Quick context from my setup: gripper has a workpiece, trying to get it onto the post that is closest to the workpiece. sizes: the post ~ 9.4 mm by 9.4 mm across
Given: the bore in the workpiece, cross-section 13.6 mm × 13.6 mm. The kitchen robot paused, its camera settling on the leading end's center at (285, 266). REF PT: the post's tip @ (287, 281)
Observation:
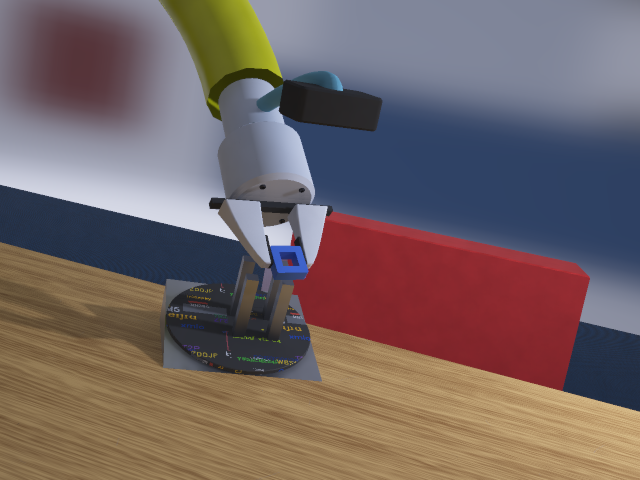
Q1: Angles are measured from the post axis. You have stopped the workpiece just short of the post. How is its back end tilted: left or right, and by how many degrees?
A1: Right, 8°
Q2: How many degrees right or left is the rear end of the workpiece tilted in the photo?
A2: 8° right.
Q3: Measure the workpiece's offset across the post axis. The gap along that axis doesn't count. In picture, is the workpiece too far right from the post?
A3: No
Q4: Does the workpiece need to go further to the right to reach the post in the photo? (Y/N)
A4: Y
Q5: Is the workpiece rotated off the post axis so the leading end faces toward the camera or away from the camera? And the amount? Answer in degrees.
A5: 20 deg away
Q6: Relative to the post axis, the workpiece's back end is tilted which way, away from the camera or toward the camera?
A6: toward
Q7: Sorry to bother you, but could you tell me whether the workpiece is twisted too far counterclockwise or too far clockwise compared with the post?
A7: Counterclockwise
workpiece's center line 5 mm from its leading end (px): (287, 262)
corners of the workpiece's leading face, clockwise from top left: (266, 253), (296, 253), (304, 279), (273, 280)
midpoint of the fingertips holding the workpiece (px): (287, 266)
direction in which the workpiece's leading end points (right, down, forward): [-0.35, 0.62, 0.70]
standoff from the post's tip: 1.20 cm
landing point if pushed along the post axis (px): (281, 279)
